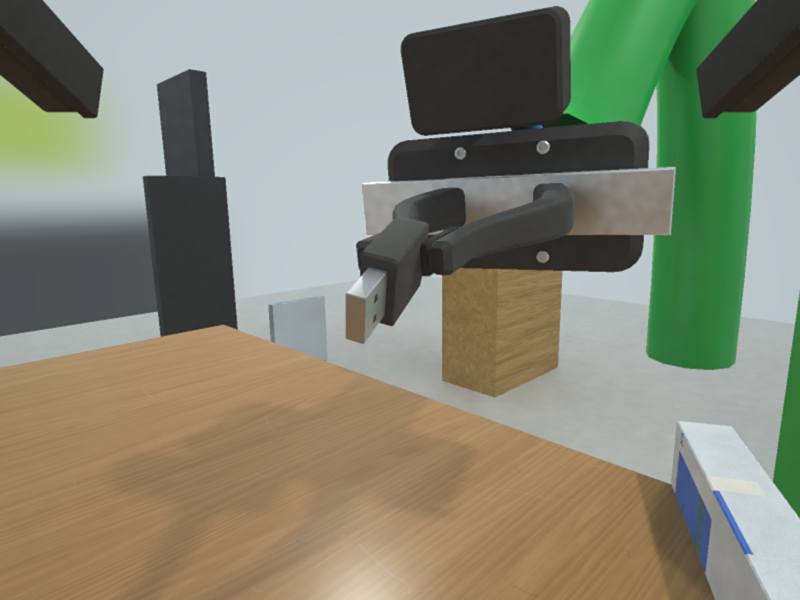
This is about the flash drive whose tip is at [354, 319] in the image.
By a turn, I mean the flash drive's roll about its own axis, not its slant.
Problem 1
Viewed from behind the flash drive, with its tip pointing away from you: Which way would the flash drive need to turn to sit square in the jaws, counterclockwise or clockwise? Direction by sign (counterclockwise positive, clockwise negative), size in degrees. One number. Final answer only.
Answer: -15.0
